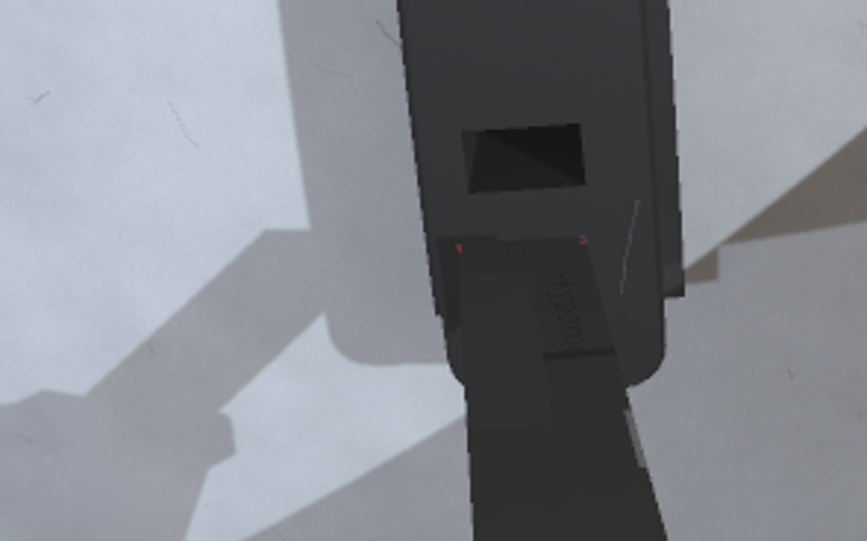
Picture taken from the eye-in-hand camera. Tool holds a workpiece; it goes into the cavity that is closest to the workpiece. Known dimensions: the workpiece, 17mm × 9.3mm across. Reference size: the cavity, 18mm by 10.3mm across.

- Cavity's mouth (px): (523, 159)
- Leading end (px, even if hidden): (522, 266)
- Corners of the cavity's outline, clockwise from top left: (461, 131), (580, 123), (585, 185), (468, 193)
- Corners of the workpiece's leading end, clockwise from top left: (463, 245), (578, 238), (579, 285), (466, 292)
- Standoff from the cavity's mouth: 2.06 cm
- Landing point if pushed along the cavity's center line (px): (524, 205)
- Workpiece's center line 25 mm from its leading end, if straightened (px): (518, 362)
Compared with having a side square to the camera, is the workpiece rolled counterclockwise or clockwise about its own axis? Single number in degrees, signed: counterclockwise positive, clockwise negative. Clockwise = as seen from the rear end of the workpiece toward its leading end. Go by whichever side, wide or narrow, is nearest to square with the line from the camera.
-5
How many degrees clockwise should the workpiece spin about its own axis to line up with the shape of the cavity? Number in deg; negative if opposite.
-3
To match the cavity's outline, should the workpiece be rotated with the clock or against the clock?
against
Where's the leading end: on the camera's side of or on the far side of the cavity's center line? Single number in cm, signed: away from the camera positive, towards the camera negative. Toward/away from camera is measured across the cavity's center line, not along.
0.78
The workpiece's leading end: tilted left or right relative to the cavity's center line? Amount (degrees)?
5° left
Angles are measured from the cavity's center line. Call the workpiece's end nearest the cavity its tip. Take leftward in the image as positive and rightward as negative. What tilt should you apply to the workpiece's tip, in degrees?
-5°
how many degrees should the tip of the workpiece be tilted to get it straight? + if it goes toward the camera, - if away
-4°
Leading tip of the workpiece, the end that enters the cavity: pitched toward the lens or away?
Toward the lens
